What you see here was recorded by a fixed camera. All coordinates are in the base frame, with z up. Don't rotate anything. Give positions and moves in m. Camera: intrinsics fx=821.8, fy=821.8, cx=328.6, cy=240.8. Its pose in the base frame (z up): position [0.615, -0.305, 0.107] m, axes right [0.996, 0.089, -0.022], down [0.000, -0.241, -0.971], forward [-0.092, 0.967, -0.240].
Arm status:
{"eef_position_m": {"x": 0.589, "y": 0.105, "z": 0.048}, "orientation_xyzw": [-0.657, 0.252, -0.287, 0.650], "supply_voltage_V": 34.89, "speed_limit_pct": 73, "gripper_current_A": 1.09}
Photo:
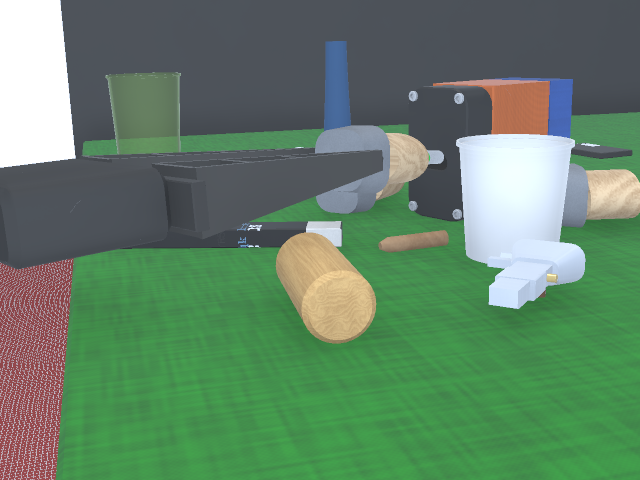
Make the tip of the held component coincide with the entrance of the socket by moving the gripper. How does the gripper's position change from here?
{"x": 0.003, "y": 0.018, "z": -0.005}
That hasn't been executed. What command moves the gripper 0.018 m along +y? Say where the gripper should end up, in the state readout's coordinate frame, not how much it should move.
{"x": 0.589, "y": 0.123, "z": 0.048}
